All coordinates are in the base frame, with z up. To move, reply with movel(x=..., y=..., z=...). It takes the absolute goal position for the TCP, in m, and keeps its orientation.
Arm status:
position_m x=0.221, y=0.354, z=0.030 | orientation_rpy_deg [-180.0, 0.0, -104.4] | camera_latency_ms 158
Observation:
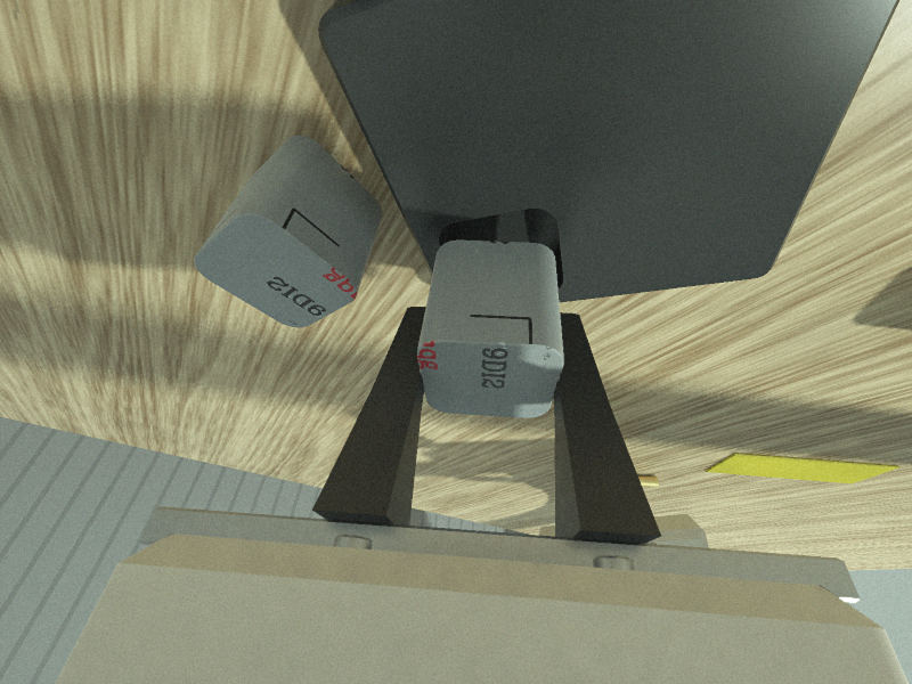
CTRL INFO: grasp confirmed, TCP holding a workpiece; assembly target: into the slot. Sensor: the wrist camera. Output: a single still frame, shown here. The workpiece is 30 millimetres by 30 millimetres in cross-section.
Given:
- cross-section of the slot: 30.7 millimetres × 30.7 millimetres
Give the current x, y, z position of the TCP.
x=0.221, y=0.354, z=0.030

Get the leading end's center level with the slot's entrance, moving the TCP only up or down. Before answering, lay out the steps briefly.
Now at x=0.221, y=0.354, z=0.030
Move by x=0.000, y=0.000, z=-0.006
x: 0.221 + 0.000 = 0.221
y: 0.354 + 0.000 = 0.354
z: 0.030 - 0.006 = 0.024
Answer: movel(x=0.221, y=0.354, z=0.024)
